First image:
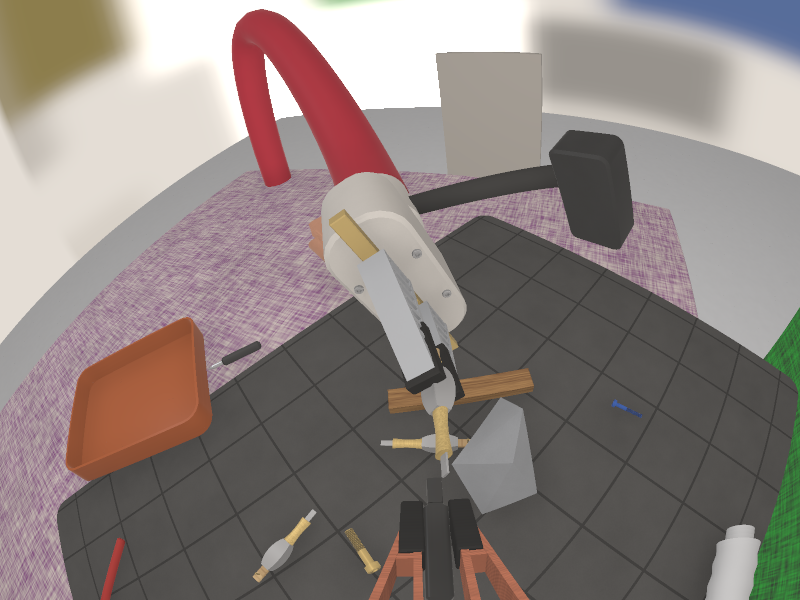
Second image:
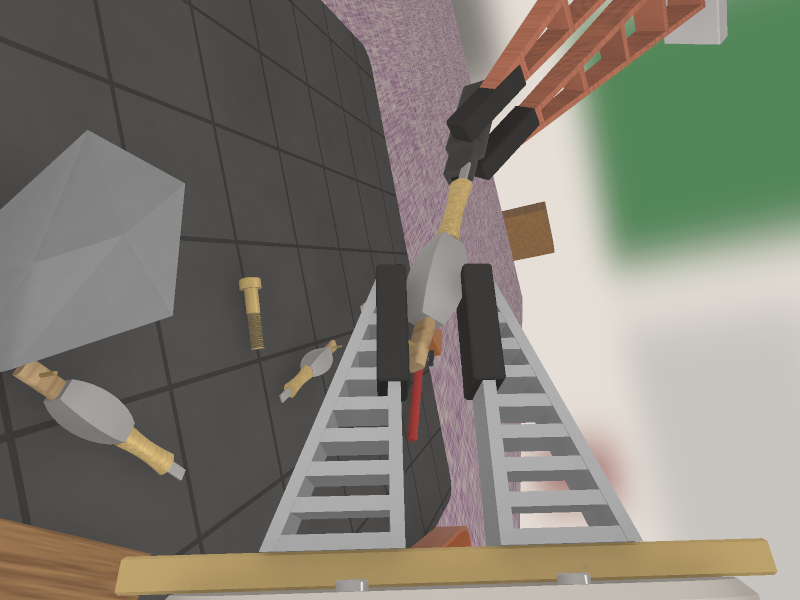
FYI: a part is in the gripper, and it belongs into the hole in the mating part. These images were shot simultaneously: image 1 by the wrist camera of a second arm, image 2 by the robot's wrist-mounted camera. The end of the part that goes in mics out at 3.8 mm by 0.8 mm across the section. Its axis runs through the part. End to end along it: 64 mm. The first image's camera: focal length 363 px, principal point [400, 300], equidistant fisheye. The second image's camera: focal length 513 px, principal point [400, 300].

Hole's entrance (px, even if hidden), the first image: [433, 482]
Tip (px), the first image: [445, 475]
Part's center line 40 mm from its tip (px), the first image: [438, 390]
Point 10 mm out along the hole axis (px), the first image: [432, 458]
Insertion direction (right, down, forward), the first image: [-0.01, 0.53, -0.85]
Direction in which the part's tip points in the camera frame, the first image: [-0.01, 0.53, -0.85]
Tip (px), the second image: [466, 166]
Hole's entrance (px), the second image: [457, 178]
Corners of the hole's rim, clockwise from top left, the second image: [450, 177], [464, 174], [465, 178], [452, 181]
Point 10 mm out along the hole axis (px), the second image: [451, 202]
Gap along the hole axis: 0.4 mm
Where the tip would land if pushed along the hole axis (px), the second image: [466, 165]
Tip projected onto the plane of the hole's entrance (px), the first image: [445, 476]

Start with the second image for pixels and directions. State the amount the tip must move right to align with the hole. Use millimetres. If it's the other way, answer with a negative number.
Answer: -1.4

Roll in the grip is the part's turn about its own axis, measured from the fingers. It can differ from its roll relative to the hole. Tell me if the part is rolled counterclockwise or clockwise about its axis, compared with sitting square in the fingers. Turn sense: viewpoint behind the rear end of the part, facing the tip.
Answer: Clockwise

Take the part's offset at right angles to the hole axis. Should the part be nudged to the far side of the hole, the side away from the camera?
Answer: Yes

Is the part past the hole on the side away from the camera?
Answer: No

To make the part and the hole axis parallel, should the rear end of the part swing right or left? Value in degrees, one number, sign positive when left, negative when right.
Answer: 0

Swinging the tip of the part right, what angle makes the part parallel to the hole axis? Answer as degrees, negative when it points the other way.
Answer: 0

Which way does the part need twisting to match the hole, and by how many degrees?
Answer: Clockwise, 28°

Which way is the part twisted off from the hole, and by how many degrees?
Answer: Counterclockwise, 28°
